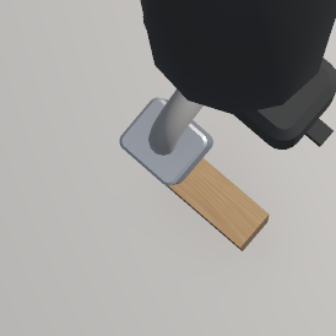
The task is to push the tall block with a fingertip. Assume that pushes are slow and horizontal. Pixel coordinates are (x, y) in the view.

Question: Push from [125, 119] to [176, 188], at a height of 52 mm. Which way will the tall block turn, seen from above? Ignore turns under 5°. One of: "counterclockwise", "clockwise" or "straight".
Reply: counterclockwise

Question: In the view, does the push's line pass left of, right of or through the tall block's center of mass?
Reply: Left of it

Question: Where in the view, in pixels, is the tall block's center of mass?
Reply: [211, 196]

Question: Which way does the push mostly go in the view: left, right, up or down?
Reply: down
